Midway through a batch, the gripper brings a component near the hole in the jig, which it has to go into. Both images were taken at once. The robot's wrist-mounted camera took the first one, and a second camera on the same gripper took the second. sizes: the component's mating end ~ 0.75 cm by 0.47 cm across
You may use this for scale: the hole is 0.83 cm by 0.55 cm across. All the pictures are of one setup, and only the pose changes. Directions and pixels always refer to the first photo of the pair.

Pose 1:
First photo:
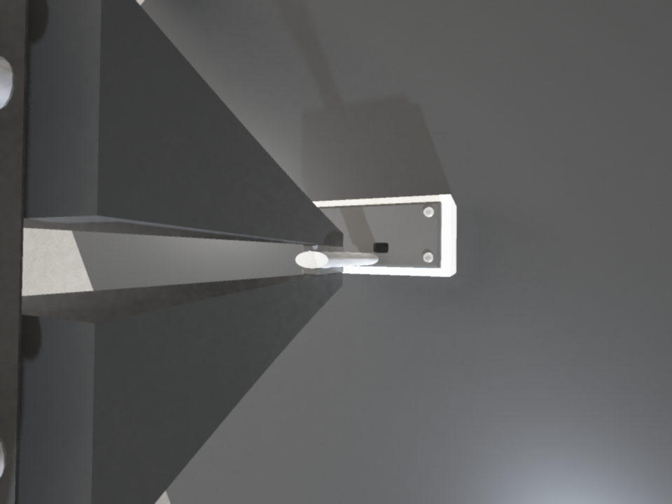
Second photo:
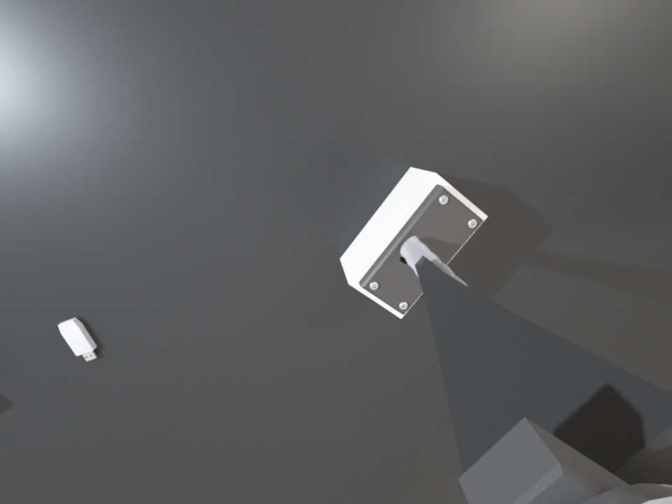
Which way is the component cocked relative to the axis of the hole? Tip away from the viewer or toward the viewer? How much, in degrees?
Away, 2°
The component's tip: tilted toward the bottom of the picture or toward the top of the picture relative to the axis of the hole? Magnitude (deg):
0°
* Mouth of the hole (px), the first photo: (380, 247)
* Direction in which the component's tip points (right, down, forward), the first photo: [0.35, 0.01, 0.94]

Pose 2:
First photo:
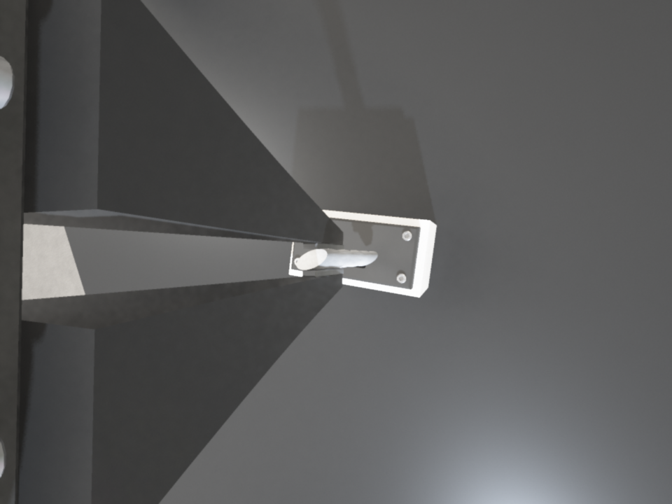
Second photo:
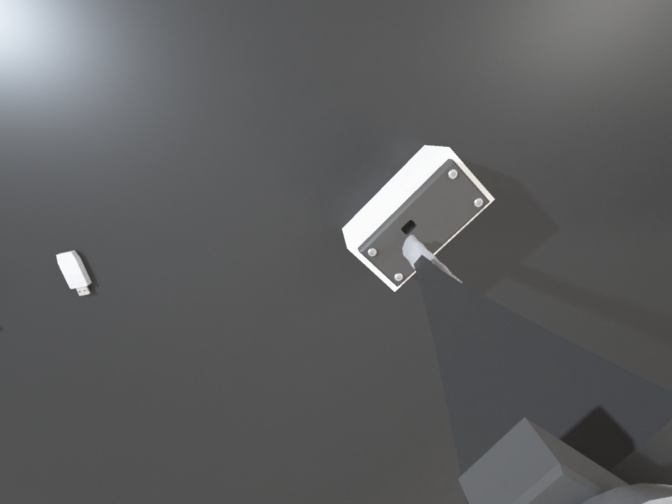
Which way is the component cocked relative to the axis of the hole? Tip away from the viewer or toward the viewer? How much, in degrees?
0°
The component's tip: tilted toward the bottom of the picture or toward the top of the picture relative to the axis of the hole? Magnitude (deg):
Down, 2°
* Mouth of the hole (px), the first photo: (358, 262)
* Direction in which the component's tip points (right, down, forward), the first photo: [0.35, 0.01, 0.94]

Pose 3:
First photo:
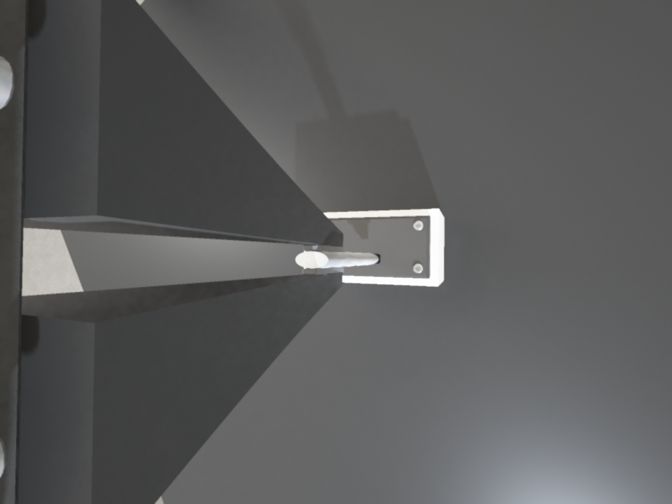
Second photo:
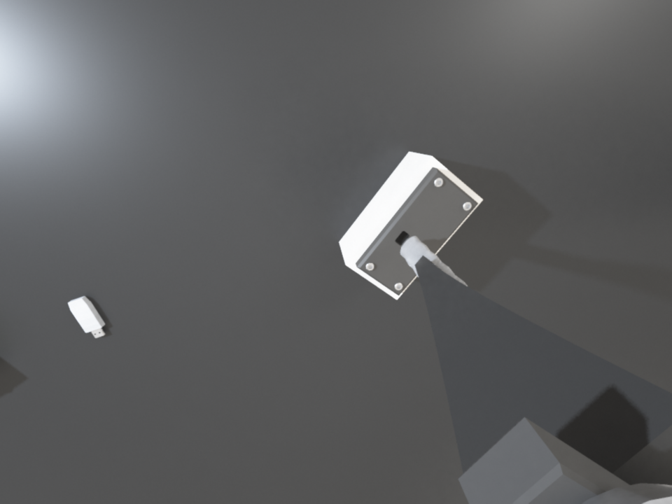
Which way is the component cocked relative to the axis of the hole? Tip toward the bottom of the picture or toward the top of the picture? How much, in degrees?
0°
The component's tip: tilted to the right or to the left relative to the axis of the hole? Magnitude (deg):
0°
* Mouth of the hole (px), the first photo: (373, 258)
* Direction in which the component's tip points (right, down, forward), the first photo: [0.35, 0.01, 0.94]

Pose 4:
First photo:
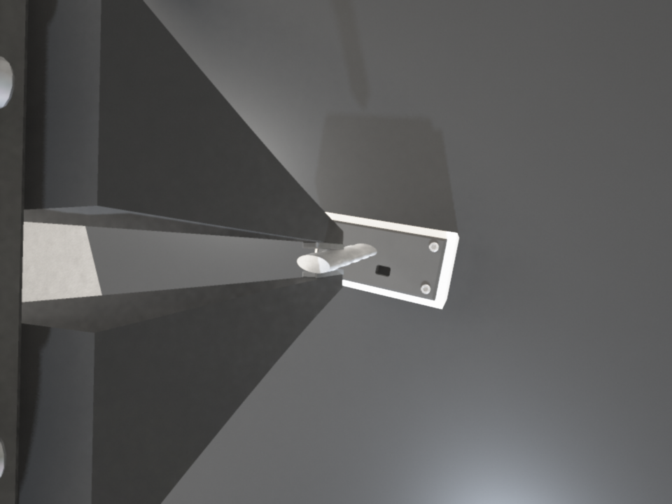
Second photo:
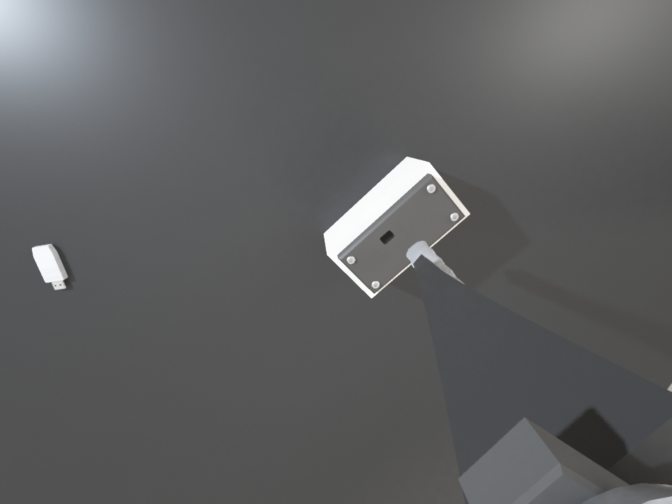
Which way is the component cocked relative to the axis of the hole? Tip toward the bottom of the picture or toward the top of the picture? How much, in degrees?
Up, 5°
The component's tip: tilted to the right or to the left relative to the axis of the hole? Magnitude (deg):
Left, 1°
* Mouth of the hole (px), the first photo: (382, 270)
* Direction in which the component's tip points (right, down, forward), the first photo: [0.33, -0.08, 0.94]

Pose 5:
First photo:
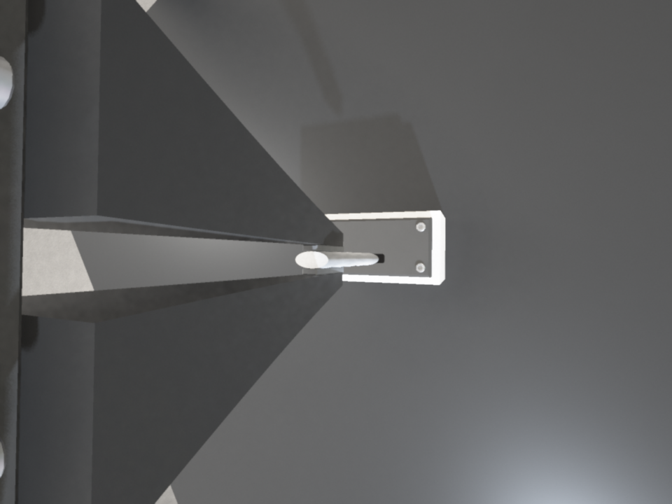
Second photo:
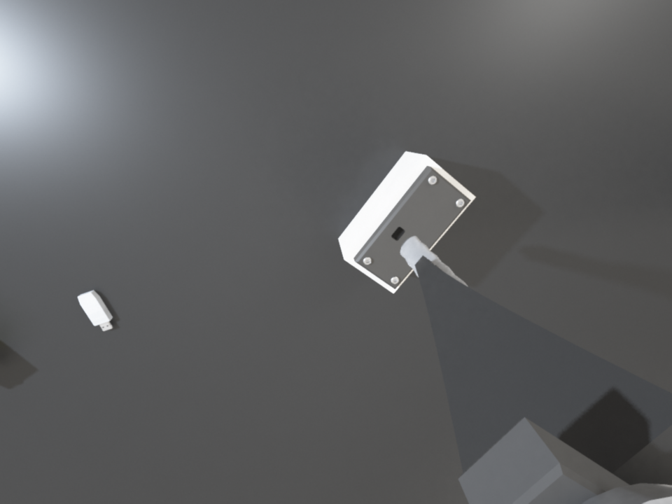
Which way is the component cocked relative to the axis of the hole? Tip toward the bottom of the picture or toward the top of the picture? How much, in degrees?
0°
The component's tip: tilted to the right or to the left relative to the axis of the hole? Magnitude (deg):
0°
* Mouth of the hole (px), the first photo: (377, 258)
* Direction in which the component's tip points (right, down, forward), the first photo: [0.35, 0.01, 0.94]
